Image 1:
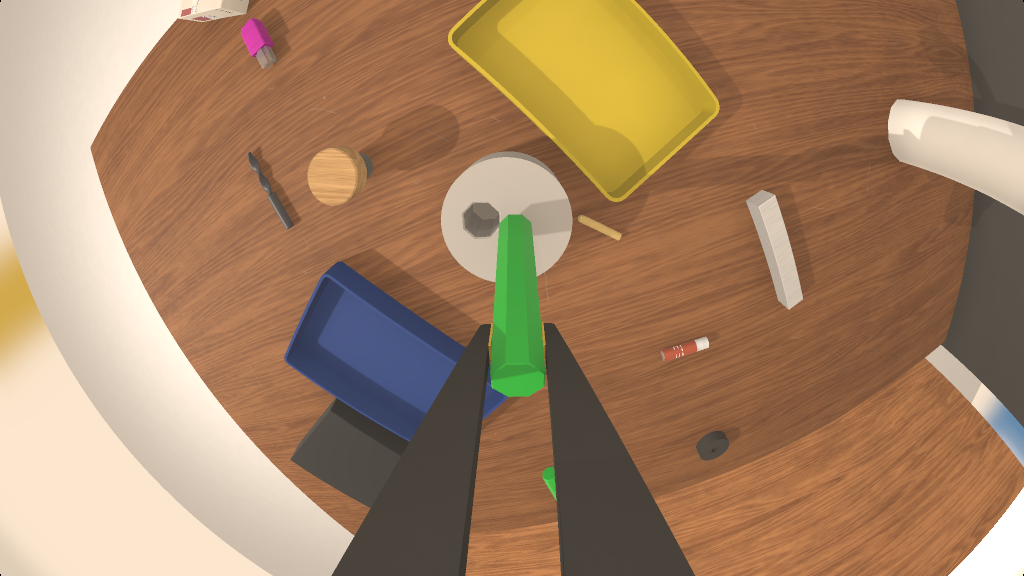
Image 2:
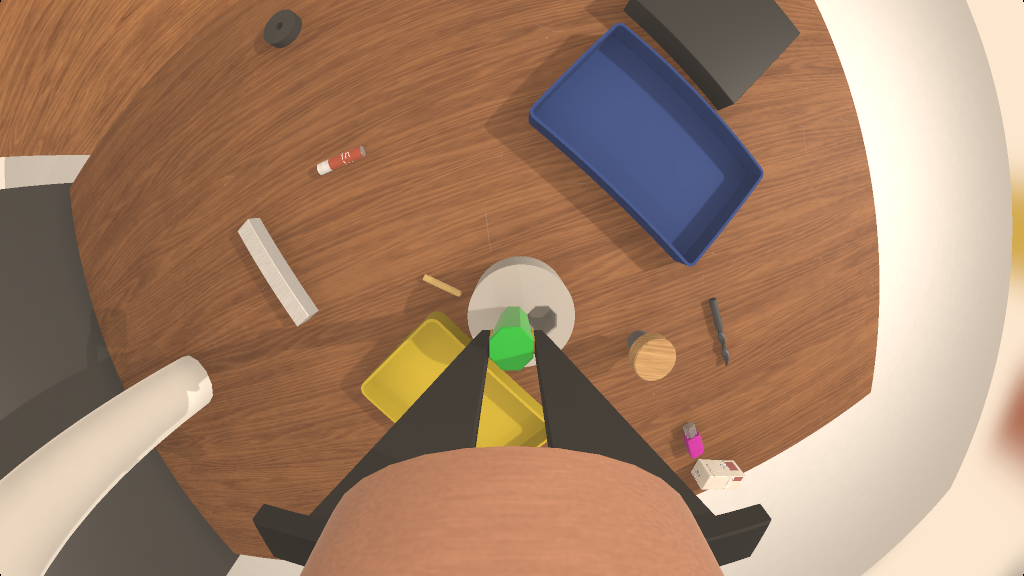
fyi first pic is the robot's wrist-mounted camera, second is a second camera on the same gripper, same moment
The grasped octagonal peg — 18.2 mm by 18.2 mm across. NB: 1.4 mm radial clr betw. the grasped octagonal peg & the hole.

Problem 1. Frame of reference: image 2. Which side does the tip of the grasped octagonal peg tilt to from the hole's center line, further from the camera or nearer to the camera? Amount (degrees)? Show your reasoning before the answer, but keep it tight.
If it were straight, the grasped octagonal peg would be seen about 18° from end-on
It's seen about 6° from end-on
Its tail end leans 18 - 6 = 12° nearer to the camera, so its tip points further from the camera
Answer: 12 degrees further
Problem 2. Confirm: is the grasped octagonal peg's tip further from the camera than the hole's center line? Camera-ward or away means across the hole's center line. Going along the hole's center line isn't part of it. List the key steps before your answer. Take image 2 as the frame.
Image 2: tip at (513, 319), hole at (541, 320)
Image 1: tip at (515, 228), hole at (481, 220)
Let g be the gap along the axis, d the offset away from image 2's camera, and s the offset to the right in image 2
s ≈ -19.3 mm
In image 2 it looks -5.8 mm out along the axis: 0.31 g + 0.94 d + 0.11 s = -5.8
In image 1 it looks -2.7 mm out along the axis: 0.28 g - 0.82 d + 0.51 s = -2.7
Solving: g = 7.1 mm, d = -6.3 mm
Answer: No
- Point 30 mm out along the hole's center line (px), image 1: (475, 235)
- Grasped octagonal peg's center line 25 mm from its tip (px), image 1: (515, 250)
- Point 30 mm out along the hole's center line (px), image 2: (544, 334)
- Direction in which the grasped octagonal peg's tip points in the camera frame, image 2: [0.02, -0.03, 1.00]
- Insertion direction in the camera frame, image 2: [0.00, -0.22, 0.98]
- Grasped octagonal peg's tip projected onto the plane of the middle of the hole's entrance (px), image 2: (513, 316)
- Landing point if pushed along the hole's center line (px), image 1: (515, 225)
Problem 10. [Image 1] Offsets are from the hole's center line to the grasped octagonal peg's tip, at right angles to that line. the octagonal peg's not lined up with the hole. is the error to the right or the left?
to the right
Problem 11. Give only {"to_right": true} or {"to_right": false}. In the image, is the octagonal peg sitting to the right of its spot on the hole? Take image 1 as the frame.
{"to_right": true}
